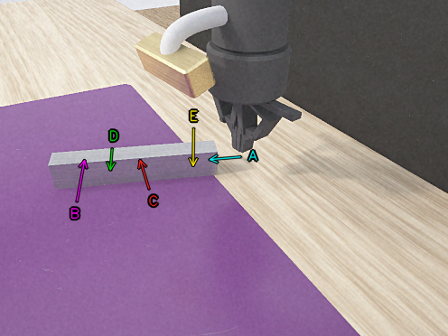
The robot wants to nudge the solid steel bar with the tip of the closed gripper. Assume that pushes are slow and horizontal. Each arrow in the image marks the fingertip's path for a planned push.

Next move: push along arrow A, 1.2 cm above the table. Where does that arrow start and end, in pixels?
From (240, 156) to (210, 159)

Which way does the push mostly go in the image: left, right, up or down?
left

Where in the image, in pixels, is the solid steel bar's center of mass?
(136, 164)

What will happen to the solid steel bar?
It slides along with almost no turn.
